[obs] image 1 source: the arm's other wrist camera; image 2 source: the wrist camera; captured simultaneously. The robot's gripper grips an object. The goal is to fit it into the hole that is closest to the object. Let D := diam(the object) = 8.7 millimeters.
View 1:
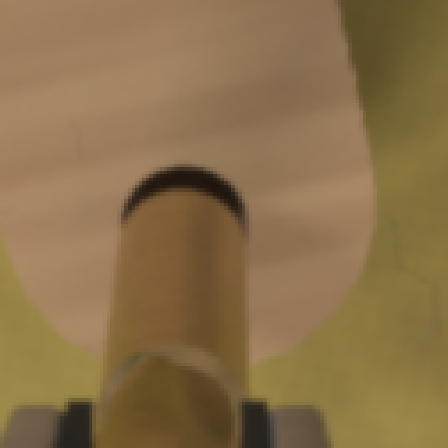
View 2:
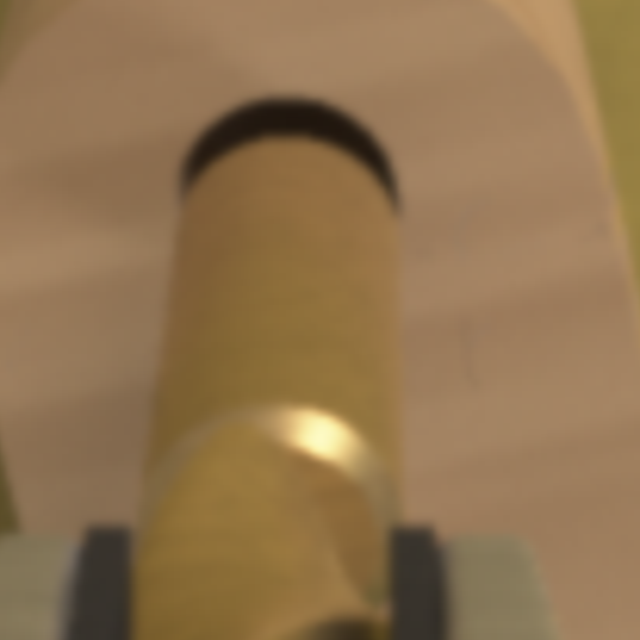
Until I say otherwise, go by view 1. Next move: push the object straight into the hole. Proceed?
Yes. It's lined up and straight, so push it straight in.
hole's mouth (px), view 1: (184, 227)
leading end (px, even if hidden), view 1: (182, 247)
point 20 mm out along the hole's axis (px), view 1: (179, 320)
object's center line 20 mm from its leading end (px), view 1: (176, 345)
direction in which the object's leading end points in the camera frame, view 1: [0.00, -0.30, 0.96]
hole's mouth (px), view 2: (287, 204)
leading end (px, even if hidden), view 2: (287, 240)
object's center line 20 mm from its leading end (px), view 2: (278, 410)
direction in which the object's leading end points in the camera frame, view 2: [0.00, -0.30, 0.96]
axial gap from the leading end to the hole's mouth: 0.005 m
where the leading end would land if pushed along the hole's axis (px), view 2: (289, 205)
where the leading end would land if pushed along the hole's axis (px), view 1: (183, 227)
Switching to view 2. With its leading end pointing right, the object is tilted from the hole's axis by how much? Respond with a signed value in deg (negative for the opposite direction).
0.1
